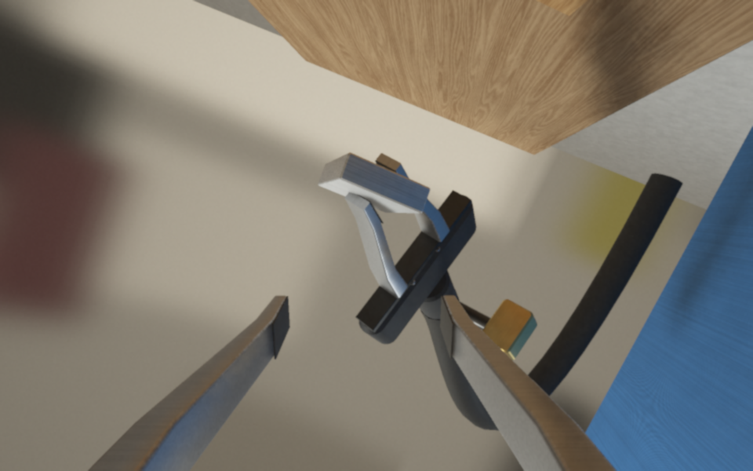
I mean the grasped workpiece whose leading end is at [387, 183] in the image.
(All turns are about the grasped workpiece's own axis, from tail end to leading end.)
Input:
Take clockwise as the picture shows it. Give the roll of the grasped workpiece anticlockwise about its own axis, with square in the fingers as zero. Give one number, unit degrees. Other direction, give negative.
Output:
+19.4

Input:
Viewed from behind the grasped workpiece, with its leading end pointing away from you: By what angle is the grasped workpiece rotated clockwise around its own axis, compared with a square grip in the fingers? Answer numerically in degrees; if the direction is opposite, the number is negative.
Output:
+19.4

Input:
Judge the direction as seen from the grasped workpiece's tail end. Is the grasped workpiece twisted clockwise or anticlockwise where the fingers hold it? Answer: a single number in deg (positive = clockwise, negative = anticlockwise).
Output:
+19.4
